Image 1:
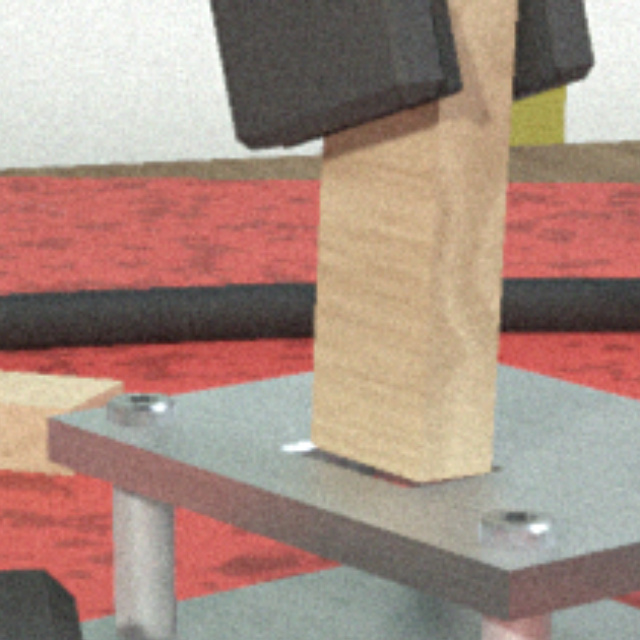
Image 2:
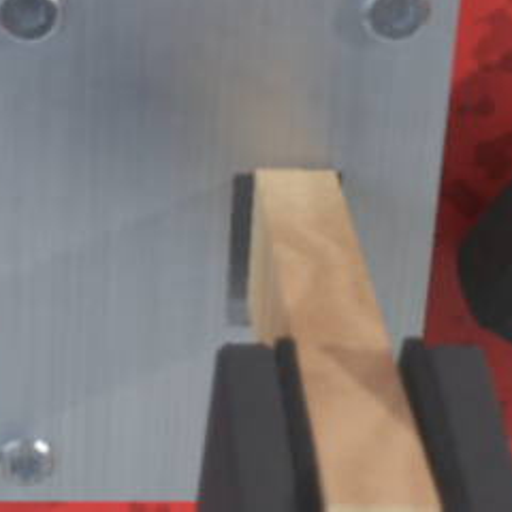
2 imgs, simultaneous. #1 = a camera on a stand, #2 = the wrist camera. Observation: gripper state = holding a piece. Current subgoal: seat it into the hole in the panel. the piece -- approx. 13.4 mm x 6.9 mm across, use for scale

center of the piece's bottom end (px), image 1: [399, 458]
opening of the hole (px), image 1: [391, 458]
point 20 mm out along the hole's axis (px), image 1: [392, 198]
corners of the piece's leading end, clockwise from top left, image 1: [310, 445], [380, 436], [490, 472], [420, 482]
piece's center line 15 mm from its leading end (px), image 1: [408, 263]
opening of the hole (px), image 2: [282, 250]
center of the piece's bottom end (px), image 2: [290, 236]
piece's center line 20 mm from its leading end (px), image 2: [322, 371]
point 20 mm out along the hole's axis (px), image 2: [324, 389]
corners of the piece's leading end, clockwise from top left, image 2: [255, 169], [334, 170], [324, 302], [247, 300]
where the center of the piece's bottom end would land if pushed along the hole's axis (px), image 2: [289, 234]
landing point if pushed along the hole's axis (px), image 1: [399, 463]
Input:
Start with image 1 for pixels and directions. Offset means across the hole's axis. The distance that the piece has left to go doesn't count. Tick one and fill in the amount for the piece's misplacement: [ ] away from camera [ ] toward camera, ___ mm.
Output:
Toward camera, 2 mm
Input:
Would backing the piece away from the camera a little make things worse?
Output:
No
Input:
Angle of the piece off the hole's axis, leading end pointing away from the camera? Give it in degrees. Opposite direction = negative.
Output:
-1.0
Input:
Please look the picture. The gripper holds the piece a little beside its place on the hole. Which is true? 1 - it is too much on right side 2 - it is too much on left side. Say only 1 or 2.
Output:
1
